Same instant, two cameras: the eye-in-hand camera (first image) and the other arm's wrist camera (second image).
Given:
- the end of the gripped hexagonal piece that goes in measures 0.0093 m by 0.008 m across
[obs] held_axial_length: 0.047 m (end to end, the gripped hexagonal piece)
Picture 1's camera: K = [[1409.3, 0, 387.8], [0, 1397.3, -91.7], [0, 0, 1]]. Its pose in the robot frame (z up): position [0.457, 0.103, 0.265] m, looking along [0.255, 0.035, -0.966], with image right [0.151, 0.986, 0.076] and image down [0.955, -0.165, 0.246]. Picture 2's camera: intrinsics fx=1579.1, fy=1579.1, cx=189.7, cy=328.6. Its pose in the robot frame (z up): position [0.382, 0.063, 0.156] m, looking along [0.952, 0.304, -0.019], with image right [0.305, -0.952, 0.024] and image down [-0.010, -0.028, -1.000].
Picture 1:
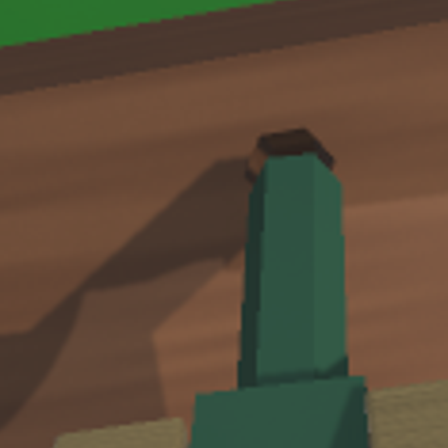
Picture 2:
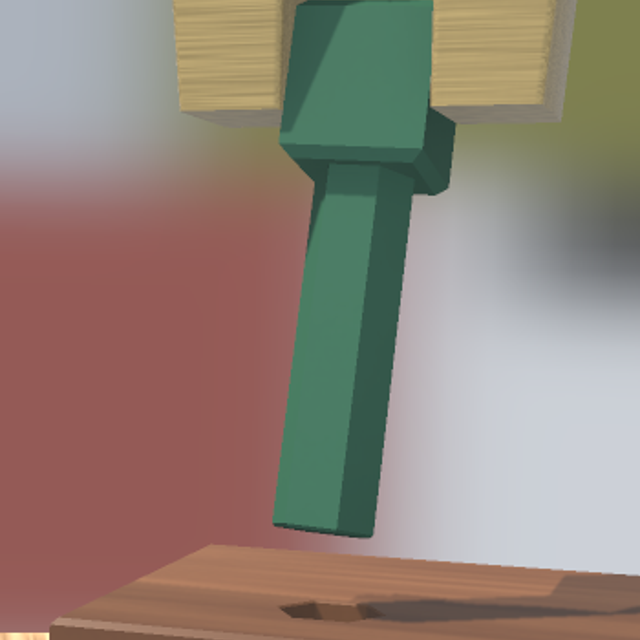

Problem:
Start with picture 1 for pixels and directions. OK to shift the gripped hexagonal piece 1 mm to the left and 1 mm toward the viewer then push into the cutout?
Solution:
No. That move goes the wrong way. Swing the gripped hexagonal piece's tail end 11° toward the viewer, pivoting on its tip. Twist it 2° anticlockwise, as seen from its tail end. Shift the gripped hexagonal piece 1 mm to the left and 1 mm away from the viewer. Then push it straight in.
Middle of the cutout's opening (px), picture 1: (289,168)
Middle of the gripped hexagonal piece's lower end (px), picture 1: (295,187)
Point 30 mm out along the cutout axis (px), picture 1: (292,319)
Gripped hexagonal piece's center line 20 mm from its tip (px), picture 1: (293,326)
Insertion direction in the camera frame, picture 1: [-0.08, -0.25, 0.97]
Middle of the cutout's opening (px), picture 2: (331,610)
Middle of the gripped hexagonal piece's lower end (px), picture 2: (321,532)
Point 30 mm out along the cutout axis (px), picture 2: (339,273)
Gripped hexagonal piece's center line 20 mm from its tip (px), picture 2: (348,310)
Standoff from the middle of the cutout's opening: 7 mm
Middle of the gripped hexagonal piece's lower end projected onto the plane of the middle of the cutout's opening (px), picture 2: (319,612)
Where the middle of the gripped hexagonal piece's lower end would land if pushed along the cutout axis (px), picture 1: (294,157)
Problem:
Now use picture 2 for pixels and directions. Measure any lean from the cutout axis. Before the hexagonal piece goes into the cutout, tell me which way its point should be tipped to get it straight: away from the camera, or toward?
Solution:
Away
